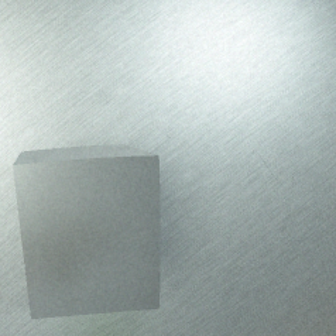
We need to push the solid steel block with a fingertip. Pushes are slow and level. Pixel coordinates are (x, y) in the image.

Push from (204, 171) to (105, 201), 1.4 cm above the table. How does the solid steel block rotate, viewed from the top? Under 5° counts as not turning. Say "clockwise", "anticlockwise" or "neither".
neither
